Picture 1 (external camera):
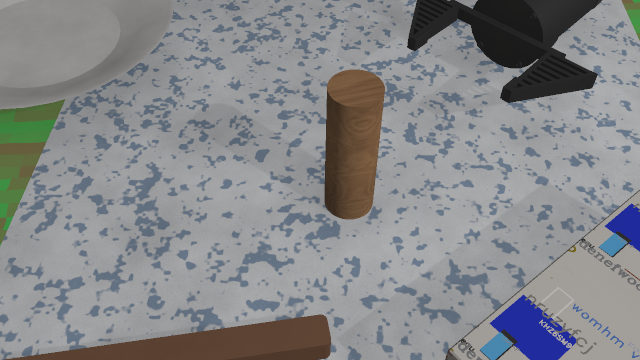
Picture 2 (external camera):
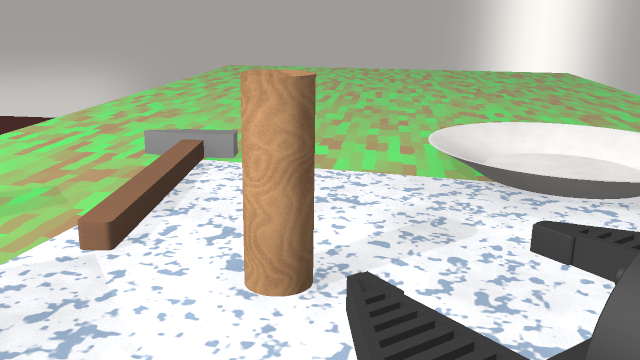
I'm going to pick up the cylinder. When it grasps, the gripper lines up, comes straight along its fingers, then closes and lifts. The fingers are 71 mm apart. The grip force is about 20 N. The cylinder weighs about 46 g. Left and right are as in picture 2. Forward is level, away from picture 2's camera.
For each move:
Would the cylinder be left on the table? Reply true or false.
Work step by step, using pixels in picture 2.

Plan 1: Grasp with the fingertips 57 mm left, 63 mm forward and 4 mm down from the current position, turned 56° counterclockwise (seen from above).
Open fingertips: (286, 184) and (279, 239)
Their height above the table: 44 mm
Way in: a finger hits the cylinder at (302, 193).
Answer: true
